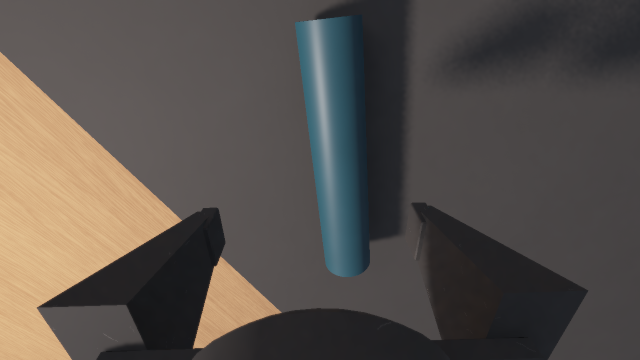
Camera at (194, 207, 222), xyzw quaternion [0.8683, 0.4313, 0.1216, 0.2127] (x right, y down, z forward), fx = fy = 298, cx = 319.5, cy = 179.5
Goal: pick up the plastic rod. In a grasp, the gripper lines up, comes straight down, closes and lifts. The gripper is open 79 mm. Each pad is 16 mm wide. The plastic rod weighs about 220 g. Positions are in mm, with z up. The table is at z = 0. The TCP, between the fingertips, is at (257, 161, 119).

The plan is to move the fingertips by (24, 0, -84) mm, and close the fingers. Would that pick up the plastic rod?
No

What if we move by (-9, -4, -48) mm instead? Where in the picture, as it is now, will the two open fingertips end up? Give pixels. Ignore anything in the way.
(227, 167) and (368, 163)

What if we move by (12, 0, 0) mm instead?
(242, 243) and (420, 238)

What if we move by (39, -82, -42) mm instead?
(193, 285) and (311, 281)

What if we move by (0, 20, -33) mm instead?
(268, 166) and (423, 162)

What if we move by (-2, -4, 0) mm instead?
(212, 227) and (396, 222)

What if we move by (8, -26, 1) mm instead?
(193, 265) and (365, 260)

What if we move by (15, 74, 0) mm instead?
(390, 155) and (594, 150)

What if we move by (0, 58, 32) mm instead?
(342, 191) and (619, 185)
